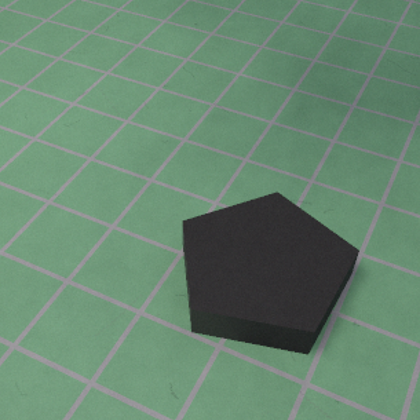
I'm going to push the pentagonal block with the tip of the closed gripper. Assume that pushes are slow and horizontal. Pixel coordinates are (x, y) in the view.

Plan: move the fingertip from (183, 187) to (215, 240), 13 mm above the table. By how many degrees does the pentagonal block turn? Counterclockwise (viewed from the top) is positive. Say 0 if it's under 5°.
6
